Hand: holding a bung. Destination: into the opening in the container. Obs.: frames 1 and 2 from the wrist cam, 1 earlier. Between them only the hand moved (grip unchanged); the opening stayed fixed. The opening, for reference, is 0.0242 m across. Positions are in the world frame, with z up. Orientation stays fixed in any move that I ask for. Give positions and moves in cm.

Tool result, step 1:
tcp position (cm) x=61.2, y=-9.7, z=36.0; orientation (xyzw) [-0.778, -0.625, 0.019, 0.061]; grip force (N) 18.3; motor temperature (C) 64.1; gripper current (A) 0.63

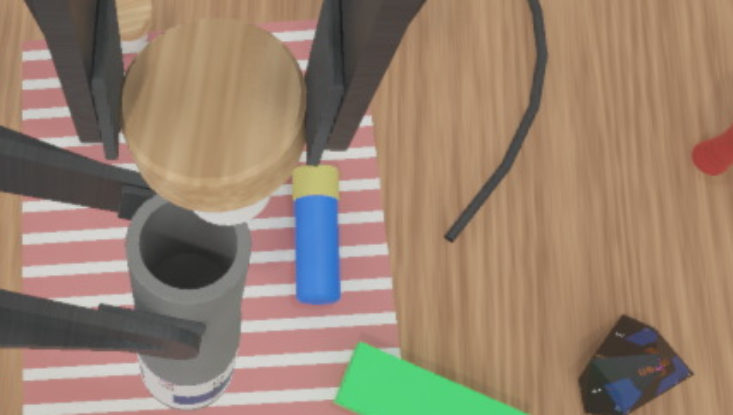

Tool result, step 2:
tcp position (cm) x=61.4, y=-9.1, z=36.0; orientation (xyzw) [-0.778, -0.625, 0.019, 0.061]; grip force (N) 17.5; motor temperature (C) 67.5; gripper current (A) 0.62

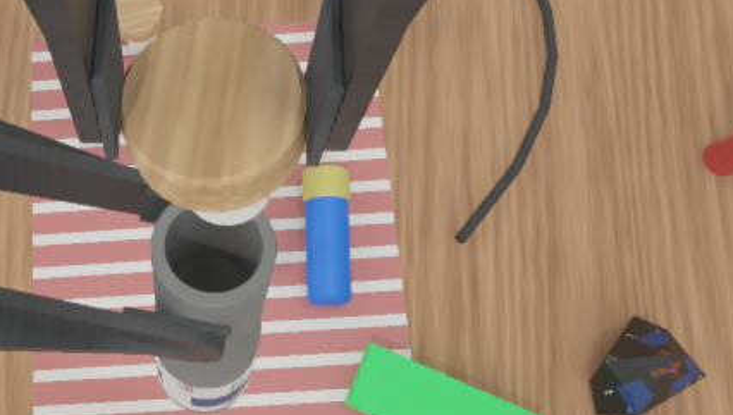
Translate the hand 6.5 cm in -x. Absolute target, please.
x=54.9, y=-9.1, z=36.0
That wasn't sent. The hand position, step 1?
x=61.2, y=-9.7, z=36.0
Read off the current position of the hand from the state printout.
x=61.4, y=-9.1, z=36.0
